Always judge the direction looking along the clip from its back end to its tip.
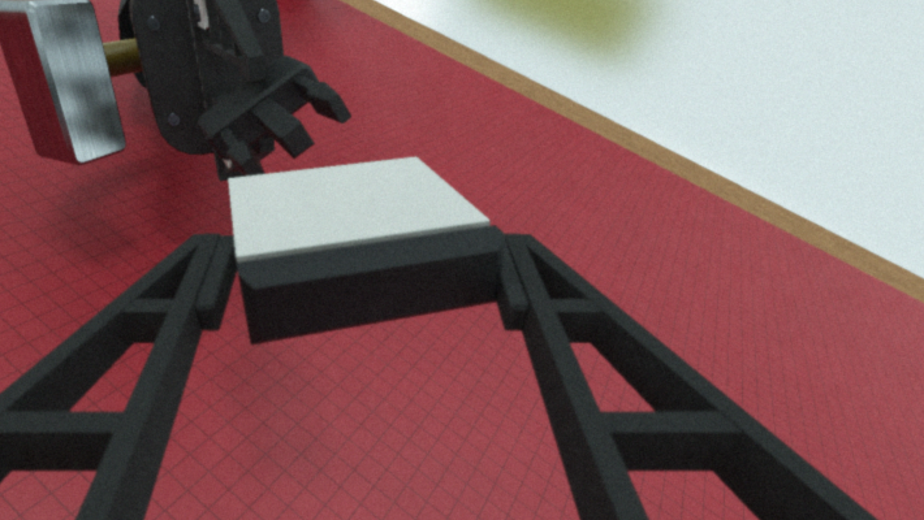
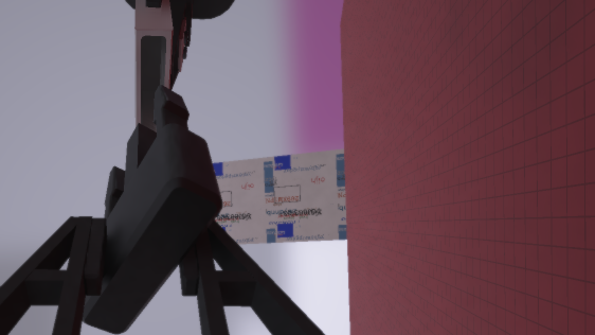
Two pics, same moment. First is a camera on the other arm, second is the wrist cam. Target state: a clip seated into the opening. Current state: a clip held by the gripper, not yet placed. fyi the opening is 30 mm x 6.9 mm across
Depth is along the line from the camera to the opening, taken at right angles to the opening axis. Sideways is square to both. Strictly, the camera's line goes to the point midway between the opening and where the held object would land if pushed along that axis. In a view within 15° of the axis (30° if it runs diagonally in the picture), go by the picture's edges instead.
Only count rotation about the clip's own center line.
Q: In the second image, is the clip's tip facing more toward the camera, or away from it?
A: away
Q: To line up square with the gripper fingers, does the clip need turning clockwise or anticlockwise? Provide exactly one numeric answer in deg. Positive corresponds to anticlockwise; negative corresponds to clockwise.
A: 28
